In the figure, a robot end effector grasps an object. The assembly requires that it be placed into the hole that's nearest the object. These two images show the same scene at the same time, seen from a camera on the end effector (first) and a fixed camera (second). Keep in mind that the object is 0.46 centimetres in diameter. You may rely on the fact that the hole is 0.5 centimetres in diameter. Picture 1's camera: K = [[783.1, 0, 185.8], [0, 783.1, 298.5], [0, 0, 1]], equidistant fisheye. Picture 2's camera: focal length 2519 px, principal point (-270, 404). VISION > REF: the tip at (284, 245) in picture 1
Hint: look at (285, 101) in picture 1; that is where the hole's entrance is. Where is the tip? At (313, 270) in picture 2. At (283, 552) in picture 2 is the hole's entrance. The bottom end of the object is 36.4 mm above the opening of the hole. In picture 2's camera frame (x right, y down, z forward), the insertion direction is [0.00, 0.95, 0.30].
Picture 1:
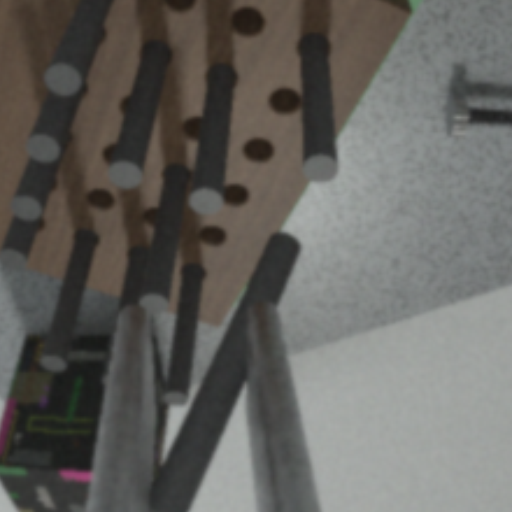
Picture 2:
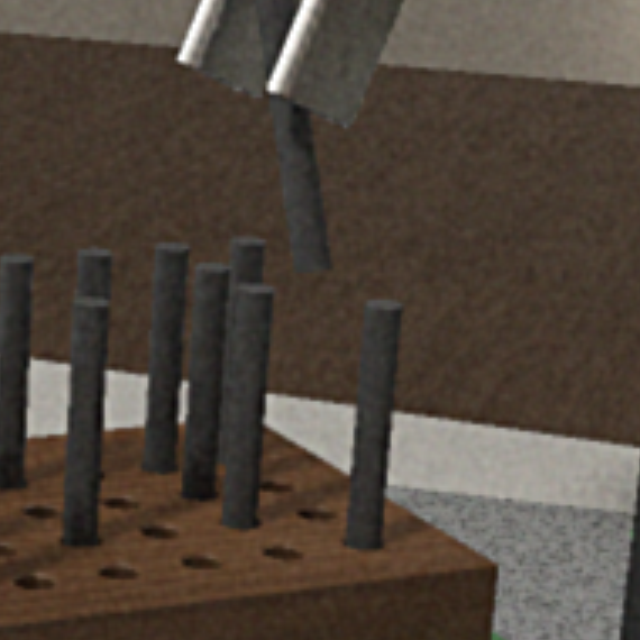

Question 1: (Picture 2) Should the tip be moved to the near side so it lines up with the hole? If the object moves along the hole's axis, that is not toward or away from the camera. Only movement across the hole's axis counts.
yes
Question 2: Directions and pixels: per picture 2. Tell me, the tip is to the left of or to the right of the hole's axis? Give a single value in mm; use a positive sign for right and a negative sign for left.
1.1
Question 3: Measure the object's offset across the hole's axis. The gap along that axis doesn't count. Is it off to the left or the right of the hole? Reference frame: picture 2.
right
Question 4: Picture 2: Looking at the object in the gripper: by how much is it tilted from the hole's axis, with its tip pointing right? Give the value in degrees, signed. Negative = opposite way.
12
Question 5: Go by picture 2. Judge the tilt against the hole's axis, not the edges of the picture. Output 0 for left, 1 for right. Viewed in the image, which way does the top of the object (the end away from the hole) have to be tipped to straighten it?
1
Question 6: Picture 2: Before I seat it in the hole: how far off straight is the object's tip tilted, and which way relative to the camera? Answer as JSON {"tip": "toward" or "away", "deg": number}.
{"tip": "toward", "deg": 10}
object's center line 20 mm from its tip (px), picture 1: (234, 358)
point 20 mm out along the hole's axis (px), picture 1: (284, 175)
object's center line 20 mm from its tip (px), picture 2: (290, 108)
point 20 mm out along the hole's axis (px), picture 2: (295, 401)
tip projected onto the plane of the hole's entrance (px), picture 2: (292, 549)
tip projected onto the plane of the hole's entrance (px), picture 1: (286, 93)
